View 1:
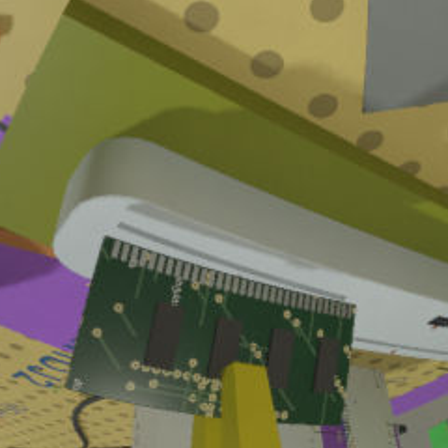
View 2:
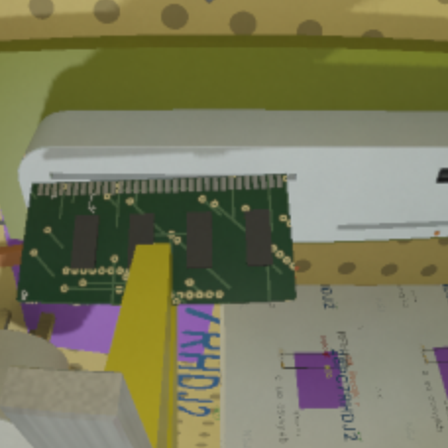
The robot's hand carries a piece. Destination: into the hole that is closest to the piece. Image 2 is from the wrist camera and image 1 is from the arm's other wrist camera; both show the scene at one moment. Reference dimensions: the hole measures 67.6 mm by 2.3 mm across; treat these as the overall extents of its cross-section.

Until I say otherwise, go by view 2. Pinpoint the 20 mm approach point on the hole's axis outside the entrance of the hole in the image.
(165, 230)
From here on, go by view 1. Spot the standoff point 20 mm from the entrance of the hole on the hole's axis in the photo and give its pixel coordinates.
(252, 344)
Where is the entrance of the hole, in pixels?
(246, 270)
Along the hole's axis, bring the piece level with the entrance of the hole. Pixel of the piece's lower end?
(243, 258)
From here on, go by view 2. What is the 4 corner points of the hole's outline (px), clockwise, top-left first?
(51, 173), (294, 174), (293, 180), (52, 179)
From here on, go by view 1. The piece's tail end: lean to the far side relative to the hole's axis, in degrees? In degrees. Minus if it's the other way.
20
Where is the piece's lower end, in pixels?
(245, 278)
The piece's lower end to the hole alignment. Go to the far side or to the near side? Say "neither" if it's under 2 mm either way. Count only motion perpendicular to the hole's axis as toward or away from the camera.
Far side
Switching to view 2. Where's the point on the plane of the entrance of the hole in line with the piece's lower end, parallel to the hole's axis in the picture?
(156, 166)
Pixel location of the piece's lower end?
(154, 179)
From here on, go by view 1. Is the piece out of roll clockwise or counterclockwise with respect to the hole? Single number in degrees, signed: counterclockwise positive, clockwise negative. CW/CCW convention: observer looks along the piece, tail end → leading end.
4
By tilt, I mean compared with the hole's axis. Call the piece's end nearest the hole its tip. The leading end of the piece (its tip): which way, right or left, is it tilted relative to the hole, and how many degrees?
Right, 14°
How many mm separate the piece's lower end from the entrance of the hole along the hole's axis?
5.7 mm
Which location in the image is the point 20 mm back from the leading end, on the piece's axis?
(229, 364)
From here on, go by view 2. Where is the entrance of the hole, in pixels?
(170, 177)
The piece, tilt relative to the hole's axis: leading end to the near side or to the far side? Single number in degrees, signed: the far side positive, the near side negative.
-24
